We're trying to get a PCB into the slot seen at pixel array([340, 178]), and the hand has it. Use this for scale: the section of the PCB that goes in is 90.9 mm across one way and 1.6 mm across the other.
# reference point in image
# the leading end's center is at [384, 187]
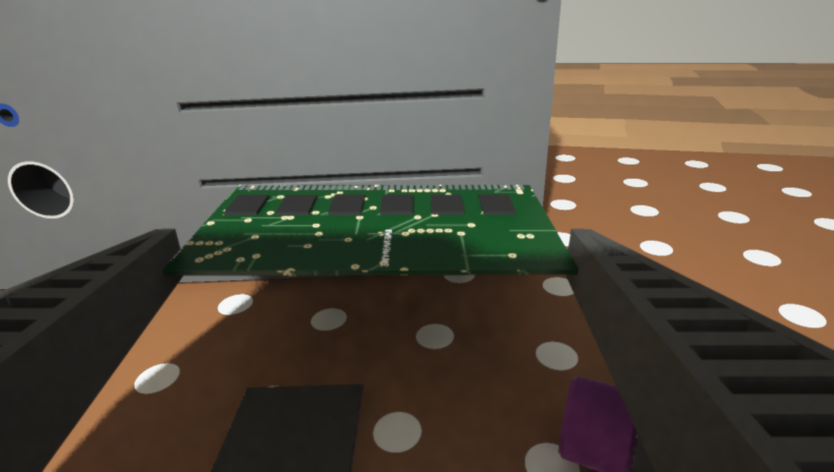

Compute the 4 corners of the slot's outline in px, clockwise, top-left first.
[206, 181], [475, 169], [475, 175], [207, 186]

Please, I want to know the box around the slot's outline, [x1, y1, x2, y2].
[206, 169, 475, 186]

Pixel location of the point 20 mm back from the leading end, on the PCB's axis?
[379, 214]

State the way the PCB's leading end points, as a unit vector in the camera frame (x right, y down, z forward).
[-0.01, -0.47, 0.88]

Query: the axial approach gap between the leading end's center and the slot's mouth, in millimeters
6.2 mm

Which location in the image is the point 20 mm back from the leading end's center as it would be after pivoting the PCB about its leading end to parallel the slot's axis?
[379, 214]

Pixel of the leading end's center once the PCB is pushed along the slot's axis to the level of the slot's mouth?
[385, 180]

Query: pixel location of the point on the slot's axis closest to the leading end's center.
[337, 185]

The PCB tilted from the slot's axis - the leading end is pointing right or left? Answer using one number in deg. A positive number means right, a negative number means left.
0

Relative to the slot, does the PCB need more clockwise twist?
No.

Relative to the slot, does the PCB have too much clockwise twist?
Yes.

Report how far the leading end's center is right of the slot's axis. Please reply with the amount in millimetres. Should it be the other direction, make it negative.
+14.0
